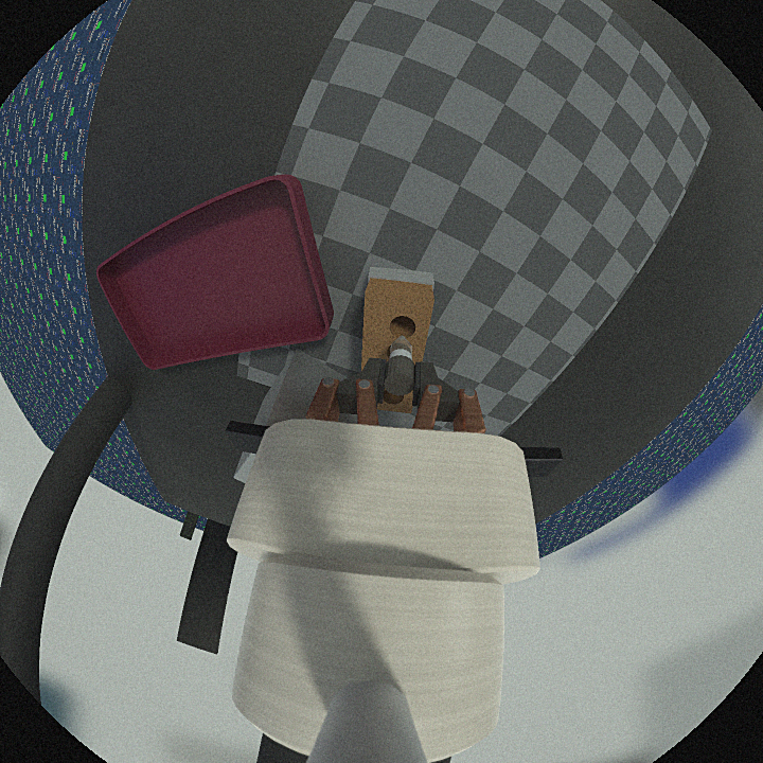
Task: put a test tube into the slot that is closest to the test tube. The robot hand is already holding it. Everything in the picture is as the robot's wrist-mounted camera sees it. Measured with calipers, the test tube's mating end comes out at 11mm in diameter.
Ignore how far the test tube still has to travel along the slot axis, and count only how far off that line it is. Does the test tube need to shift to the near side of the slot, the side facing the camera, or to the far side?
near
